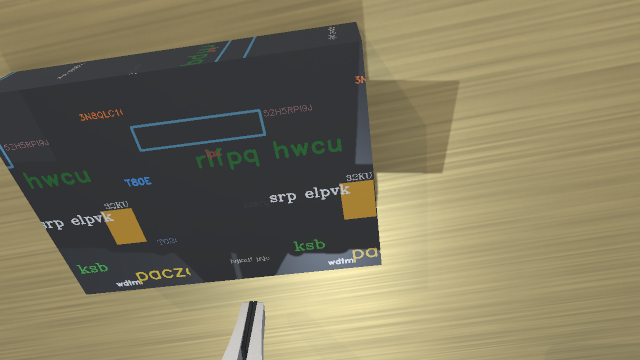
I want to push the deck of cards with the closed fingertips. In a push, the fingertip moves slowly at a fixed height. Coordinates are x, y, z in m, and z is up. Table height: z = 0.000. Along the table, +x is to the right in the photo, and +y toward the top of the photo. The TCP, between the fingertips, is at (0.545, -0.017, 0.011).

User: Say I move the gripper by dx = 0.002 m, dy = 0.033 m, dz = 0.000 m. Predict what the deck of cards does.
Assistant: It slides, and turns counterclockwise by about 10° (seen from above).
